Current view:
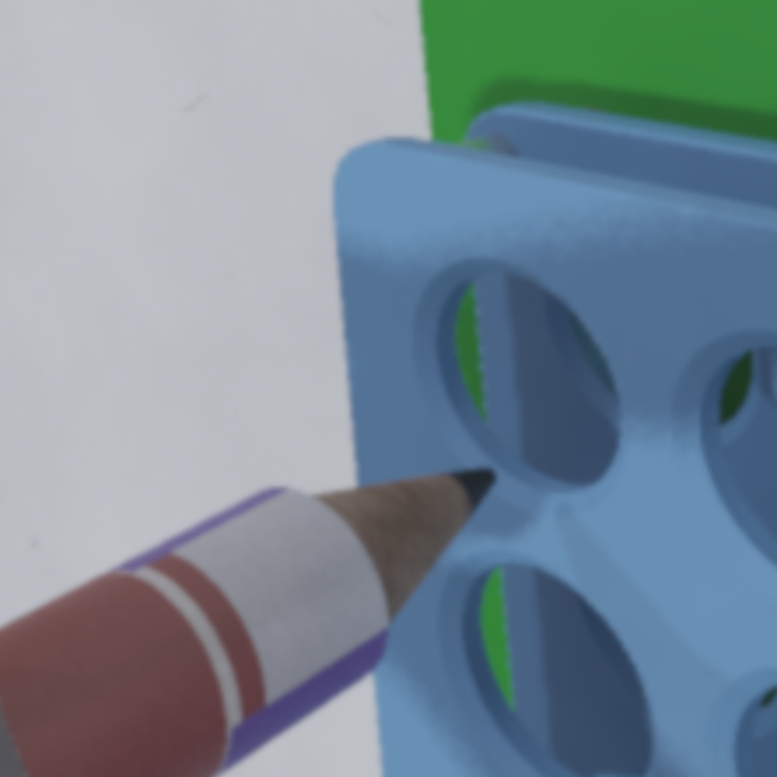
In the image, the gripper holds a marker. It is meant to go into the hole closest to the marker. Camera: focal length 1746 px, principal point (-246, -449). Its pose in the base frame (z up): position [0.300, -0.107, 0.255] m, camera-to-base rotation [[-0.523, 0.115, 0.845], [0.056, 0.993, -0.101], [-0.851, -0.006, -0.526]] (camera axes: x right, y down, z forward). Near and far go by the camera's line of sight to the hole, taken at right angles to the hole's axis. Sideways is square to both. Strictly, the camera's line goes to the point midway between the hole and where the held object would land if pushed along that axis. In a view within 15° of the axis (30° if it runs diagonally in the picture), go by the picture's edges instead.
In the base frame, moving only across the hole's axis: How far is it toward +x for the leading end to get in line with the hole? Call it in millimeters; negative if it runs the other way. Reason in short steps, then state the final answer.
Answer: Move toward the bottom of the picture ≈ -6.1 mm, along [-0.53, 0.85, 0.00]
Move further from the camera ≈ -2.0 mm, along [0.85, 0.53, 0.00]
x: -6.1 × -0.53 + -2.0 × 0.85 = 1.5 mm
=> 1.5

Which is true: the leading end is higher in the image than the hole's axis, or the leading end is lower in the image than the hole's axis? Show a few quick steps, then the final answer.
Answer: Leading end at (489, 475), hole at (513, 384)
Gap along the axis ≈ 6.8 mm
Pushed straight in, it lands at (533, 456)
Its miss has a component of 74.0 px toward the bottom of the picture
Scale that way ≈ 12.13 px/mm
Offset = 74.0 / 12.13 = 6.1 mm
=> lower

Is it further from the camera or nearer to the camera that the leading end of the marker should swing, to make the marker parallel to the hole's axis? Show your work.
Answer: Leading end at (489, 475)
50 mm back along its center line: (152, 676)
If it were straight, that would be at (97, 645)
The difference has a component of 36.4 px nearer to the camera
At about 7.49 px/mm, that's 36.4 / 7.49 = 4.9 mm
Its rear end leans asin(4.9 / 50) = 6° that way, so its leading end points further from the camera
=> nearer

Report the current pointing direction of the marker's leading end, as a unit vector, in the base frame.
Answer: [0.12, 0.00, -0.99]

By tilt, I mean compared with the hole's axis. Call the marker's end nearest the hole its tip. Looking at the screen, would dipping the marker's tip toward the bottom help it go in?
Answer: Yes

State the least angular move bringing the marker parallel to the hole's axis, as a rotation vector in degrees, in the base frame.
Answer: [0, 7, 0]

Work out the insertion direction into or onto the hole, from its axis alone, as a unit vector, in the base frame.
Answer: [0.00, 0.00, -1.00]
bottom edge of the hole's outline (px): (572, 495)
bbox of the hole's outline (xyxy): [425, 275, 611, 498]
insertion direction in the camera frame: [0.85, 0.01, 0.53]
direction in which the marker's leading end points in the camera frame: [0.78, 0.02, 0.62]
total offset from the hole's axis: 6.4 mm
